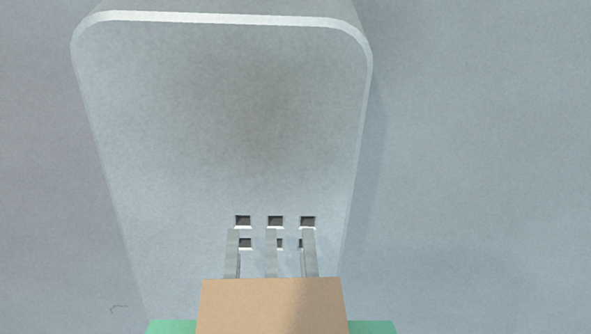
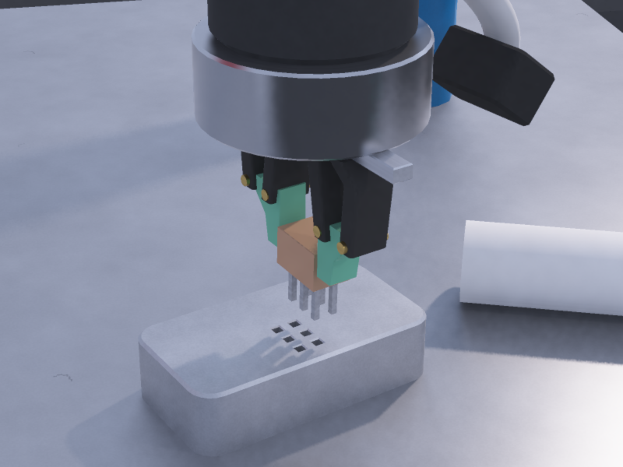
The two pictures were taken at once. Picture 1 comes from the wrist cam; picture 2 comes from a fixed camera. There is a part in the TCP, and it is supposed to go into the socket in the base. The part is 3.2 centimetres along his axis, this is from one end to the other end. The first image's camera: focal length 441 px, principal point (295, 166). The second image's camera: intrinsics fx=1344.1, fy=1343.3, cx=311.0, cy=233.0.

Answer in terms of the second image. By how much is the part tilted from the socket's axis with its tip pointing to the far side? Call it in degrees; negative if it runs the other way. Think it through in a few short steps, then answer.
If it were straight, the part would be seen about 59° from end-on
It's seen about 57° from end-on
Its rear end leans 59 - 57 = 2° to the near side, so its tip points to the far side
=> +2
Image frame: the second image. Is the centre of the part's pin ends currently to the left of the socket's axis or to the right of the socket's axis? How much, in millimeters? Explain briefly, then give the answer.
Tip at (312, 305), socket at (297, 335)
Gap along the axis ≈ 10.5 mm
Pushed straight in, it lands at (311, 328)
Its miss has a component of 14.5 px right
Scale that way ≈ 2.56 px/mm
Offset = 14.5 / 2.56 = 5.7 mm
=> 5.7 mm right
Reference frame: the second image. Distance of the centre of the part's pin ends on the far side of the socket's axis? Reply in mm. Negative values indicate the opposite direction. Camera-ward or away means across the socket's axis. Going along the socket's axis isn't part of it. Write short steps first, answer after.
The second image: tip at (312, 305), socket at (297, 335)
The first image: tip at (270, 244), socket at (275, 233)
Let g be the gap along the axis, d the offset away from the second image's camera, and s the offset to the right in the second image
s ≈ 5.7 mm
In the second image it looks 11.5 mm out along the axis: 0.84 g + 0.53 d = 11.5
In the first image it looks 2.4 mm out along the axis: 0.72 g - 0.38 d - 0.57 s = 2.4
Solving: g = 10.5 mm, d = 5.0 mm
=> +5.0
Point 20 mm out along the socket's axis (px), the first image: (274, 301)
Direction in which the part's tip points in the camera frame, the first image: [-0.06, -0.61, 0.79]
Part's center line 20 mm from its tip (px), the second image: (313, 261)
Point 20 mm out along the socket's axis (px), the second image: (297, 291)
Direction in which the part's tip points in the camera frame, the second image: [-0.03, 0.87, 0.49]
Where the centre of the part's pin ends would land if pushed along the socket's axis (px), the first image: (271, 212)
